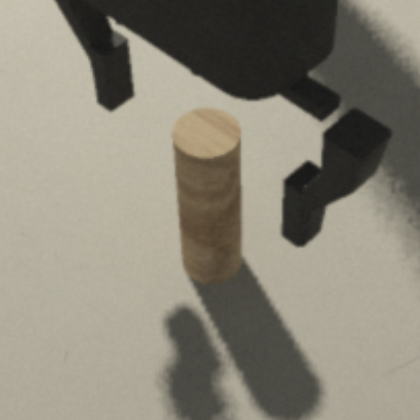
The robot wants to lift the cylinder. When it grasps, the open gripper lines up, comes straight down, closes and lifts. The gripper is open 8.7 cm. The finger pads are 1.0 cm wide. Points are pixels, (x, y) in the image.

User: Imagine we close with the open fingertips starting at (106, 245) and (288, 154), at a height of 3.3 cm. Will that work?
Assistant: Yes
